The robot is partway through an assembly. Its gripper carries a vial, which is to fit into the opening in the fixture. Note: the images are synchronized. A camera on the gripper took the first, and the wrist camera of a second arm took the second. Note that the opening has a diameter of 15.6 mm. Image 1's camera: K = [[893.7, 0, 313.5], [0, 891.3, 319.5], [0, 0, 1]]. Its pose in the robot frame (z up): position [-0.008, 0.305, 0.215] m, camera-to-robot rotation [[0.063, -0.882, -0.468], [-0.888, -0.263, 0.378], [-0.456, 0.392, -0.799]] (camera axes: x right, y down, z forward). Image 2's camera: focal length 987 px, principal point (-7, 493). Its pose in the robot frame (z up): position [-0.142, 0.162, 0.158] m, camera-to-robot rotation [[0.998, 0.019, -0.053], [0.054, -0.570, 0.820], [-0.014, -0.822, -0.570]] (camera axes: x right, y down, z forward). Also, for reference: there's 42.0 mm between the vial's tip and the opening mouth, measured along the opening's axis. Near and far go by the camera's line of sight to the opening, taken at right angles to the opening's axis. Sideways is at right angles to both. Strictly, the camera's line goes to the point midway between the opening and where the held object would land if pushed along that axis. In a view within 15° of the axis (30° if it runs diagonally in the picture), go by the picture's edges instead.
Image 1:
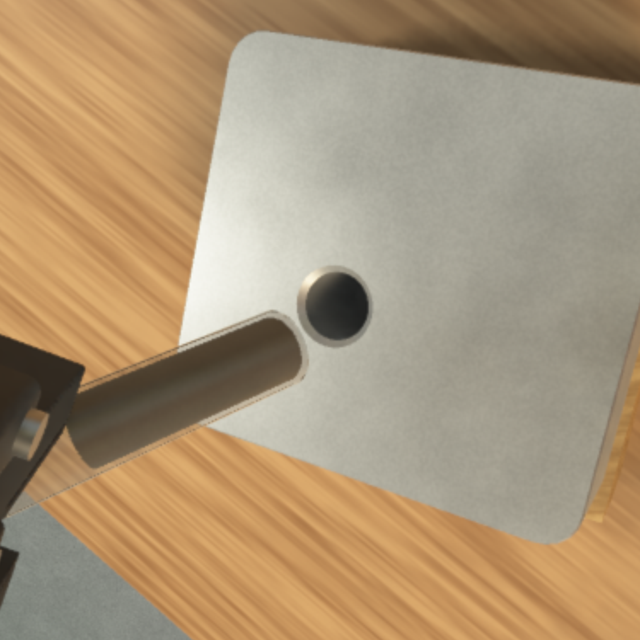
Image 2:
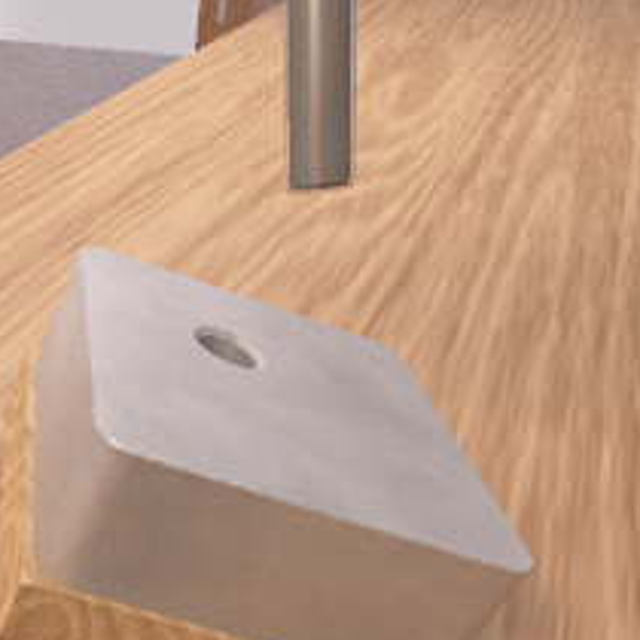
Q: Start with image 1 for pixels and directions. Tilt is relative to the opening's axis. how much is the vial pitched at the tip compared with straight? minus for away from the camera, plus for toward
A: +31.3°
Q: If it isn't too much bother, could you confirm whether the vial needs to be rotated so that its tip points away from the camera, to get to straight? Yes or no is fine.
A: Yes
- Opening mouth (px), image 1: (334, 306)
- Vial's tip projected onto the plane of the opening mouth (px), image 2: (228, 363)
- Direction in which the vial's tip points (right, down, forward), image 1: [0.77, -0.32, 0.55]
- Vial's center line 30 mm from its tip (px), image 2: (318, 36)
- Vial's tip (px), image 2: (319, 191)
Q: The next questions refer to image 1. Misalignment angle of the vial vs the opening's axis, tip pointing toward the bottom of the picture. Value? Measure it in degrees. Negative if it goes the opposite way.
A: -9.7
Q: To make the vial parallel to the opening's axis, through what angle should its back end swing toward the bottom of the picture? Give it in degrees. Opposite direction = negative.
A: -9.7
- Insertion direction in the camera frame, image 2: [-0.31, 0.77, 0.55]
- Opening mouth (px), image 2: (229, 347)
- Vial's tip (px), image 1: (286, 345)
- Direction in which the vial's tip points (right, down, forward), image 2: [0.07, 0.98, 0.20]
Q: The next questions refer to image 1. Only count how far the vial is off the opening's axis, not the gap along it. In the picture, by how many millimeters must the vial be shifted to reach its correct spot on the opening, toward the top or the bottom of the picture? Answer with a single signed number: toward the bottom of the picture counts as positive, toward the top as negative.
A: -5.7 mm
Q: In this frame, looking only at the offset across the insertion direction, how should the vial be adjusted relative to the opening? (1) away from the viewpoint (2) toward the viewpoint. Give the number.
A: 1
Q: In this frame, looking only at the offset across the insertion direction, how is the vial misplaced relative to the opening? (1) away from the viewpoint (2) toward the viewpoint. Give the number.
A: 2
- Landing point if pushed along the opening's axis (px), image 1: (370, 325)
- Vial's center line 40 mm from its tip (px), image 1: (81, 433)
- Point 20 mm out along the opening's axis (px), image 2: (269, 272)
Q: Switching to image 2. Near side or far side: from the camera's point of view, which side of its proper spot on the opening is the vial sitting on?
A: Near side
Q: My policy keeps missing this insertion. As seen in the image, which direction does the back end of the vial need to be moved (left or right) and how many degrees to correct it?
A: Right, 28.8 degrees
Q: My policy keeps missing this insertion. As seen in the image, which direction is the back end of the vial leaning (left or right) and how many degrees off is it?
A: Left, 28.8 degrees
